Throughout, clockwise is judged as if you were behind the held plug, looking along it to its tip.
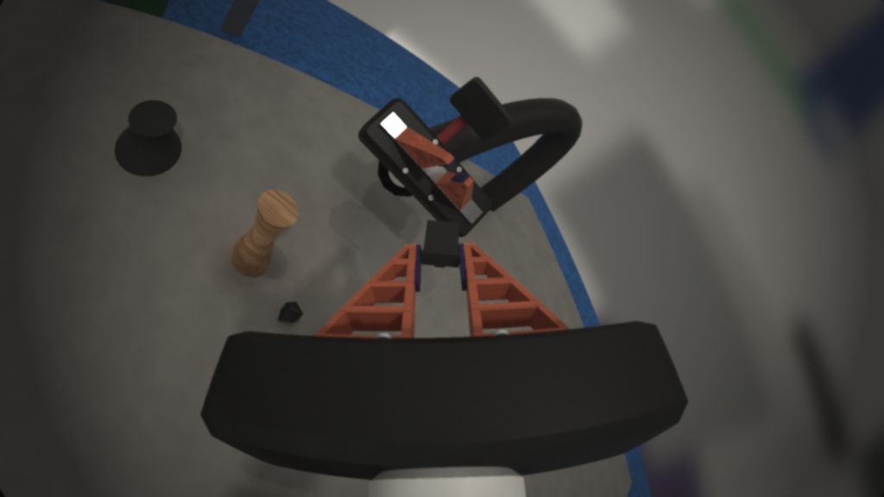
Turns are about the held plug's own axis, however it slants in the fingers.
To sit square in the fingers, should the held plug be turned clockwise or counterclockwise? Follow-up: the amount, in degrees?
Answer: counterclockwise, 5.9°
